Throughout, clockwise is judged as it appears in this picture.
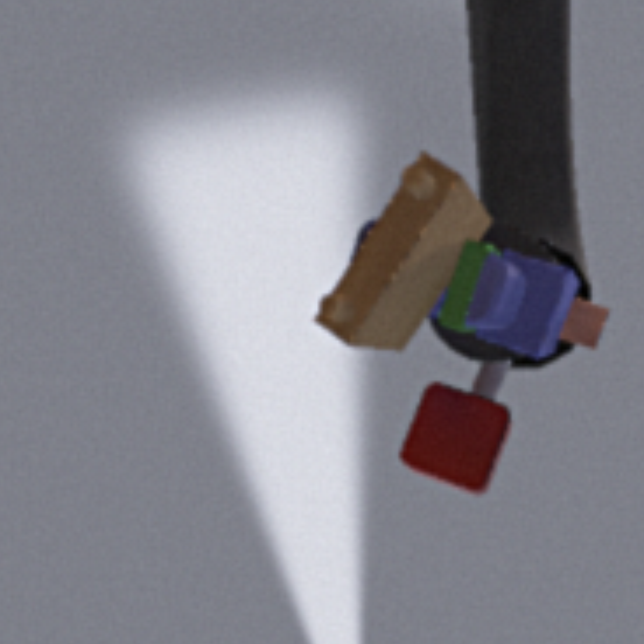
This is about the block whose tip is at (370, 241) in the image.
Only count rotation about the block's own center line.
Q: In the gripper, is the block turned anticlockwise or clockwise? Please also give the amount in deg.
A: 15 degrees clockwise
